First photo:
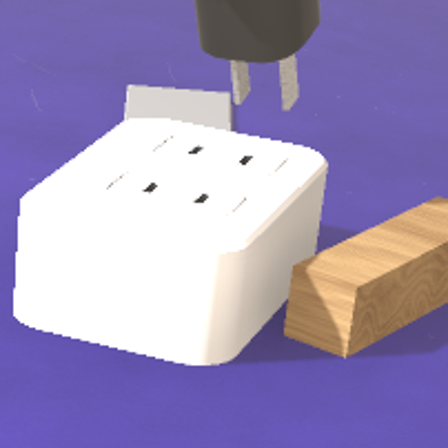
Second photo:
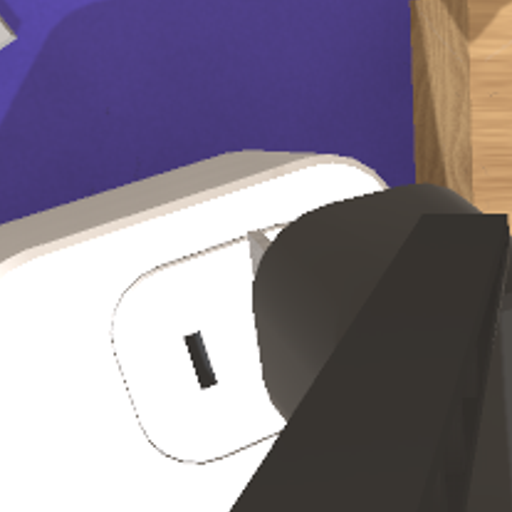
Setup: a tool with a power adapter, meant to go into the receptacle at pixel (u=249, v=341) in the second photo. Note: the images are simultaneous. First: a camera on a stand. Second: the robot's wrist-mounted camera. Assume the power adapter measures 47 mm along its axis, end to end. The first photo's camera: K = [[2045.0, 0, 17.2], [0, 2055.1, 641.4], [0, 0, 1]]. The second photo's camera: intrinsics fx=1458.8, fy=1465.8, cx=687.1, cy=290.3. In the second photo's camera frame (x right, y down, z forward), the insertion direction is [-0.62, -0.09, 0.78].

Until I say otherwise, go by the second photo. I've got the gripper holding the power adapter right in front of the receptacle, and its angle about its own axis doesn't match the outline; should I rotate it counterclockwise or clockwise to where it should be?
Rotate it 4° counterclockwise.

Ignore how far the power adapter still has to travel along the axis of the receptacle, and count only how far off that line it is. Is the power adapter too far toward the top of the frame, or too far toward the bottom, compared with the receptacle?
Too far toward the top

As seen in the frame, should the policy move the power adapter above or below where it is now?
Below

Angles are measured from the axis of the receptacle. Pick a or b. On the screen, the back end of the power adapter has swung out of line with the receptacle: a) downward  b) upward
a

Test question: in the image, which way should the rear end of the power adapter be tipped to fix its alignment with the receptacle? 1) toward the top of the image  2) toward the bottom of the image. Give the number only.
1
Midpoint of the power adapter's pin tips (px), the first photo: [266, 101]
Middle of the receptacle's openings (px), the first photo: [220, 155]
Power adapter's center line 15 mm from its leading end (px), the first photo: [261, 46]
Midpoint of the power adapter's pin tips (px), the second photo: [309, 240]
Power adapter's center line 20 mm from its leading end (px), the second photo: [380, 312]
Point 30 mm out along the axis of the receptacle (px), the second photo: [359, 375]
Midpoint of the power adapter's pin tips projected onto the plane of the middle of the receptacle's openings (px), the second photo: [270, 234]
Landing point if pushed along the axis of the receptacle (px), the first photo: [261, 146]

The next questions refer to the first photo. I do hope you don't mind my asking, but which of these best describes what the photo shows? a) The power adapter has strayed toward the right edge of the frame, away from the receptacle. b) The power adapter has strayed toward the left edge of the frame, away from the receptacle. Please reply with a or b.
a

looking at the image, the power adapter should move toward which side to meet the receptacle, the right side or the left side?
the left side
